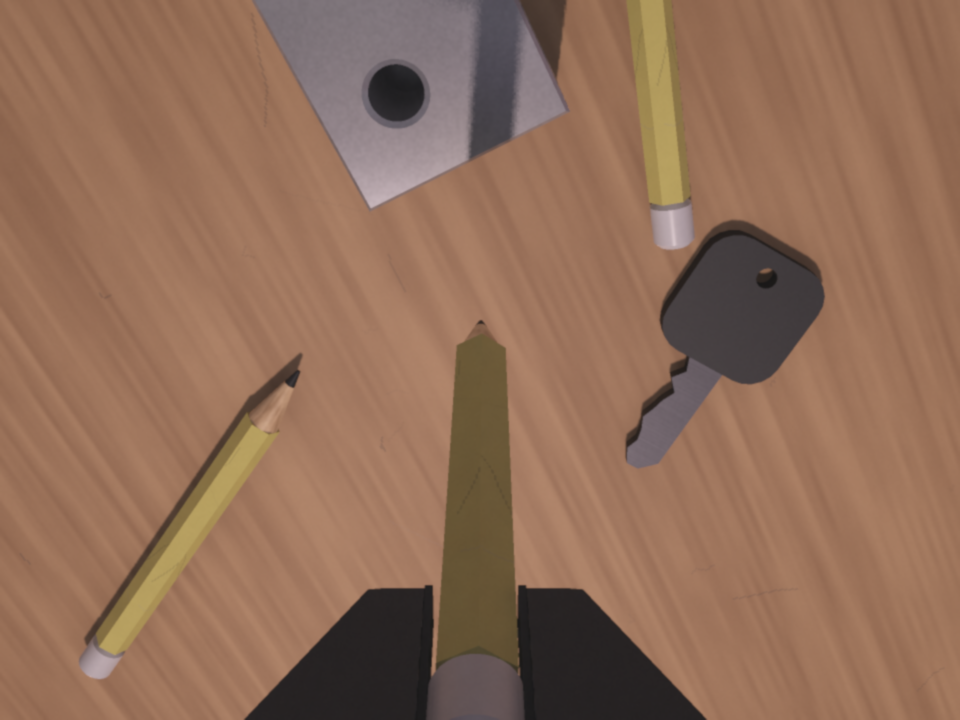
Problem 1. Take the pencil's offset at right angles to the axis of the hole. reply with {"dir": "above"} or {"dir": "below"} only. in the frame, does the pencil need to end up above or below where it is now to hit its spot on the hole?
{"dir": "above"}

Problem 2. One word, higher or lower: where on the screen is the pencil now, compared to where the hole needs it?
lower

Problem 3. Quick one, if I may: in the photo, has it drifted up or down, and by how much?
Down, 29 mm

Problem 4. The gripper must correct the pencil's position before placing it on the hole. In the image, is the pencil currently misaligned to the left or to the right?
To the right

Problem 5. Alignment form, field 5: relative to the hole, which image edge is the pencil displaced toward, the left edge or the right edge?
Right edge
